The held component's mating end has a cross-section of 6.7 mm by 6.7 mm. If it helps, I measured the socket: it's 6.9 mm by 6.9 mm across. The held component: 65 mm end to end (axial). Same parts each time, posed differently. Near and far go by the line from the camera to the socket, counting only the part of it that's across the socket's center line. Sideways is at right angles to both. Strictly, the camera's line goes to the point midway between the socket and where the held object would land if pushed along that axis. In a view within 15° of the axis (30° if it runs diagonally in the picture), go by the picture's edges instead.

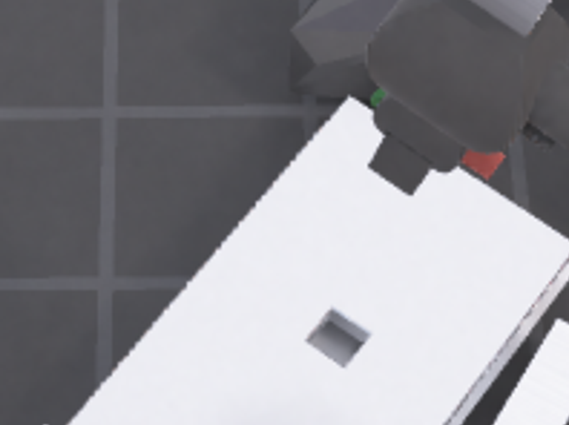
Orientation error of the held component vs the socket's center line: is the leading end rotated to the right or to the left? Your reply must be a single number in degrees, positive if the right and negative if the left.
-5.3

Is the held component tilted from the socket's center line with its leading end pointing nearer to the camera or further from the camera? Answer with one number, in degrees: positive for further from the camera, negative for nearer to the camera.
3.9

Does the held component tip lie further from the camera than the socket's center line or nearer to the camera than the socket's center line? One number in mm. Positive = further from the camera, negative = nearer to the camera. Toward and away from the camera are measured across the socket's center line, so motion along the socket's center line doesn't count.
0

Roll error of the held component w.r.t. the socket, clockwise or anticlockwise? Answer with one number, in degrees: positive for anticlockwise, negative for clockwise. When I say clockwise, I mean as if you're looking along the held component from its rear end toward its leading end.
2.5
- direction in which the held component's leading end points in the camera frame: [-0.14, 0.31, 0.94]
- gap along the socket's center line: 49 mm

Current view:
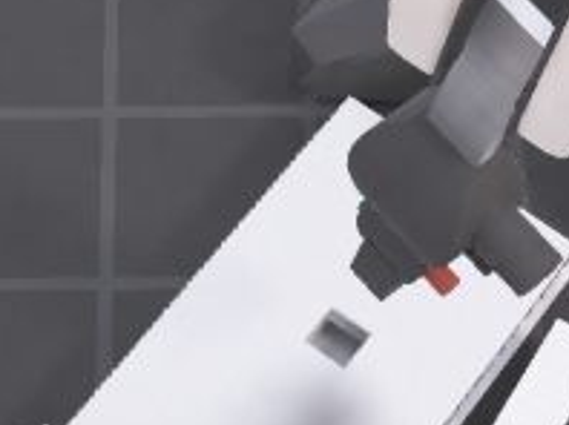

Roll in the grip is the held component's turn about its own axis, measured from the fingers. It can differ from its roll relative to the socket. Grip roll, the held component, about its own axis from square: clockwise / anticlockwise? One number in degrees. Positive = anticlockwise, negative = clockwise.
-13.0

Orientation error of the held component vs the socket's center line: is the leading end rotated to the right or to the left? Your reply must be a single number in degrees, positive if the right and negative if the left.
-4.0

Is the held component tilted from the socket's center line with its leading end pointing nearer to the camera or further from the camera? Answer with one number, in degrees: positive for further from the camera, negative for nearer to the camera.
0.9

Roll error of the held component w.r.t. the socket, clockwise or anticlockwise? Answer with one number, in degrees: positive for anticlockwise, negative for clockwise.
-13.0
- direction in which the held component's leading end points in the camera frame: [-0.13, 0.37, 0.92]
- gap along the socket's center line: 20 mm

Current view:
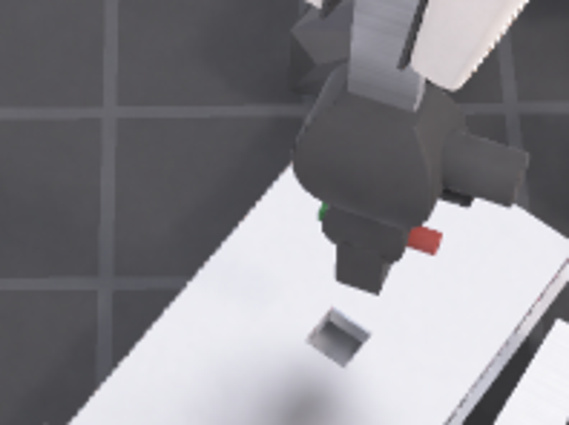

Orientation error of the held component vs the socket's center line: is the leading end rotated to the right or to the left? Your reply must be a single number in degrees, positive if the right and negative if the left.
7.8

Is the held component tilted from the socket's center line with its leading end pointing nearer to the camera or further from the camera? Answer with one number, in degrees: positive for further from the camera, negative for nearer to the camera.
-4.0

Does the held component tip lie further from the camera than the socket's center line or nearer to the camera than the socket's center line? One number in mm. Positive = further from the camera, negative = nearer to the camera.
1

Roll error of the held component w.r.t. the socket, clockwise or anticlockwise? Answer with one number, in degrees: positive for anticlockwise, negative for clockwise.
12.6
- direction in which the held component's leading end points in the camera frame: [0.03, 0.51, 0.86]
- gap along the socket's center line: 18 mm

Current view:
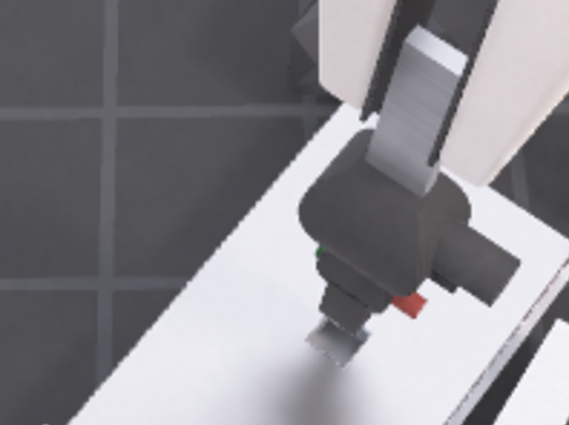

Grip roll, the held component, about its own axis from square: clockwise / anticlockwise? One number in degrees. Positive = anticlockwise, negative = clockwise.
0.0

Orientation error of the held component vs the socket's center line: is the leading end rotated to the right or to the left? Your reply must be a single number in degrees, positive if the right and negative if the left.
0.0

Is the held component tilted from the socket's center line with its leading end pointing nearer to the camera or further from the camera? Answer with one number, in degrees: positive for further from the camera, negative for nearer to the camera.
0.0

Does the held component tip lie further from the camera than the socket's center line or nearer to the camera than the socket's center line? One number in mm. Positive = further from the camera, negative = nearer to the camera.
0

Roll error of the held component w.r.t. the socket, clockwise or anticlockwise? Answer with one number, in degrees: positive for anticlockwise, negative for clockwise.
0.0
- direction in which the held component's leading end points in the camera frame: [-0.07, 0.41, 0.91]
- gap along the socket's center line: 8 mm

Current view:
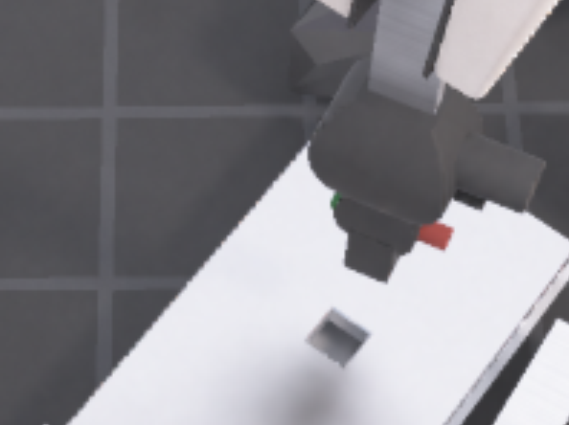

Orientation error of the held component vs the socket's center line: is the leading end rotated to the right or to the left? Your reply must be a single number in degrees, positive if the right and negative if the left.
5.3

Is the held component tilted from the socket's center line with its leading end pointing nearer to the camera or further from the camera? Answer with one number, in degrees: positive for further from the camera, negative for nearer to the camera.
-1.5

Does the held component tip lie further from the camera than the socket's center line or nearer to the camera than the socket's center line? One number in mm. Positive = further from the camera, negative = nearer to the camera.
4

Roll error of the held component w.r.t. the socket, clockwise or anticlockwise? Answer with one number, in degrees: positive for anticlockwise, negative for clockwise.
9.8
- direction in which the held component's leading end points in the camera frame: [0.00, 0.46, 0.89]
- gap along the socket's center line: 18 mm

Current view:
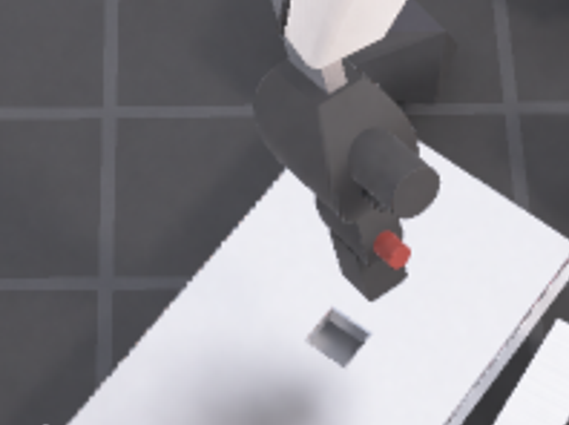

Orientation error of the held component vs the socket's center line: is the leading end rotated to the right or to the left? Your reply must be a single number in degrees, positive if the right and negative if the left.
24.1

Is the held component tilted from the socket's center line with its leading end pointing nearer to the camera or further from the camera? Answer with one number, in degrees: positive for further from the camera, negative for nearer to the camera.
-7.7

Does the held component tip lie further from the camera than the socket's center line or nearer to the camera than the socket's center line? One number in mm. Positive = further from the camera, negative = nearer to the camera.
-1

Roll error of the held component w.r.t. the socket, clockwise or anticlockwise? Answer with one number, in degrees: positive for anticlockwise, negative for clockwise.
-21.4
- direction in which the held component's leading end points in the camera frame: [0.27, 0.61, 0.74]
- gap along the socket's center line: 21 mm

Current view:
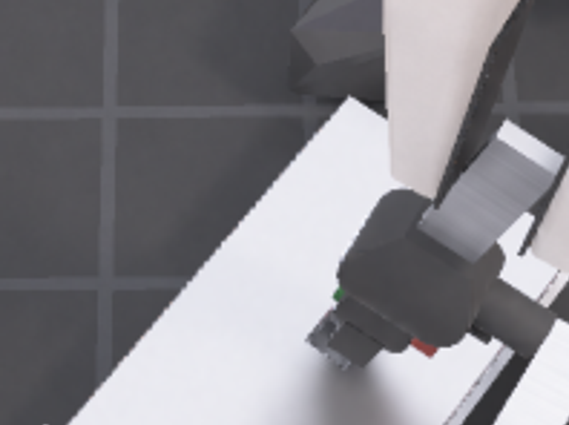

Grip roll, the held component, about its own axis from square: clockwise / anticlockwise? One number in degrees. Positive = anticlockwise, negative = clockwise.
2.0

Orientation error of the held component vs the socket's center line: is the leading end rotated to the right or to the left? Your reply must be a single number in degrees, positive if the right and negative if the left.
-10.1

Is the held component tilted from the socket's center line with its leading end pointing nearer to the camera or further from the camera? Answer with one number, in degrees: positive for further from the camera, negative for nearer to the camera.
1.0

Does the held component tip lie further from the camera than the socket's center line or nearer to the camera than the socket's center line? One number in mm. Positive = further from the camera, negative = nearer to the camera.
-1

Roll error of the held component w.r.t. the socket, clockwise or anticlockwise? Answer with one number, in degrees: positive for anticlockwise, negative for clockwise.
7.2
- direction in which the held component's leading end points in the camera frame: [-0.23, 0.32, 0.92]
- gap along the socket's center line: 1 mm

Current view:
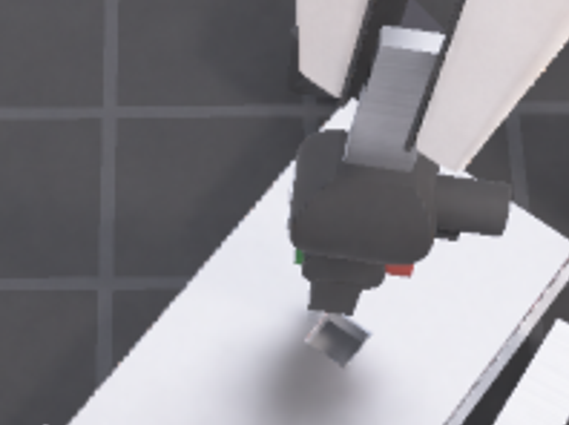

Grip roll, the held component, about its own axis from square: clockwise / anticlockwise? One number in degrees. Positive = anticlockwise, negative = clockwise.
29.7

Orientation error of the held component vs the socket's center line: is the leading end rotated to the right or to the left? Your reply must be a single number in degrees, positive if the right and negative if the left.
0.0

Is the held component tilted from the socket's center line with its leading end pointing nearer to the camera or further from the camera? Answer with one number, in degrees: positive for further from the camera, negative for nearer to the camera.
0.0

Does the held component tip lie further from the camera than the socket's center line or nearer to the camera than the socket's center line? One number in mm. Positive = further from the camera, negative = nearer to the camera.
3

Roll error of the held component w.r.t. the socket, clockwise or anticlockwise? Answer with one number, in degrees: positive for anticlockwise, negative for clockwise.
29.7
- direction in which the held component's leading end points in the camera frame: [-0.07, 0.41, 0.91]
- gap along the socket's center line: 5 mm
